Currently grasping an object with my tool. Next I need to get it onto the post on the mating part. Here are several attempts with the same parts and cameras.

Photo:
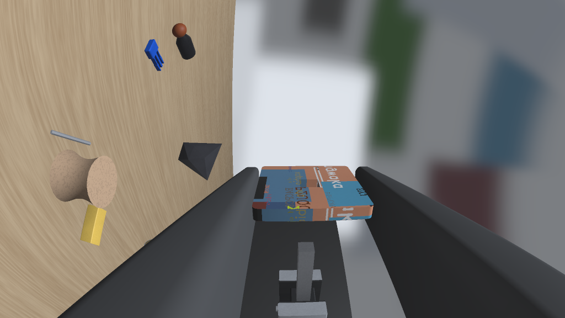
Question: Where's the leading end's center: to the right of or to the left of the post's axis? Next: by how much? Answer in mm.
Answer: 0.0 mm

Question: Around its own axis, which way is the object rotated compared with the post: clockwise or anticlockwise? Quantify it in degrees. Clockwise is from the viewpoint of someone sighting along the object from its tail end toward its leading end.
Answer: 0°

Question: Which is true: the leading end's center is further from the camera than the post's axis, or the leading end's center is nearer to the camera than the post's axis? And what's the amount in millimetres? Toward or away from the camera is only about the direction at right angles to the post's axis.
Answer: 0.0 mm

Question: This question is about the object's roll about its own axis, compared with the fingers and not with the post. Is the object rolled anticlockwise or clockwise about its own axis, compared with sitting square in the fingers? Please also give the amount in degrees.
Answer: 0°

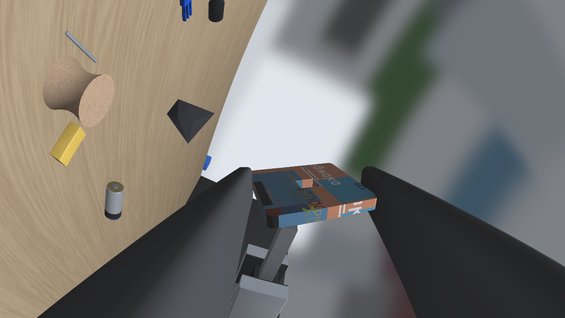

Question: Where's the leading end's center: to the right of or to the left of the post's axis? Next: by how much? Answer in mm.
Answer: Right, 1.3 mm

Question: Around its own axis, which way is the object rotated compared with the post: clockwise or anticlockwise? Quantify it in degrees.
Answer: Anticlockwise, 16°

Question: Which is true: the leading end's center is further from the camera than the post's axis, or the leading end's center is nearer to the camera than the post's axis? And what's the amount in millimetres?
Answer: Nearer, 4.1 mm

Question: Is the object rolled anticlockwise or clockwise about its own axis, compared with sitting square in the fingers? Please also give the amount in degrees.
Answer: Anticlockwise, 16°

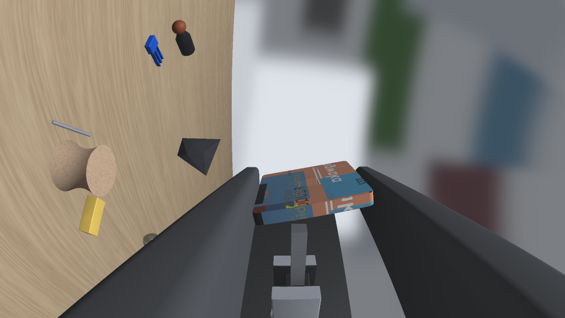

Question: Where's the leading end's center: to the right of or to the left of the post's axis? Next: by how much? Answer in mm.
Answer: Right, 3.9 mm

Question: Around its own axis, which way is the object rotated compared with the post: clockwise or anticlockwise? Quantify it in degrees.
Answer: 0°

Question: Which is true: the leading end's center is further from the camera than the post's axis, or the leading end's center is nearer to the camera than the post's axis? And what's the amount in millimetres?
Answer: Nearer, 4.8 mm

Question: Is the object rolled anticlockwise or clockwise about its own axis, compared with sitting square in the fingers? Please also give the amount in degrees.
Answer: 0°
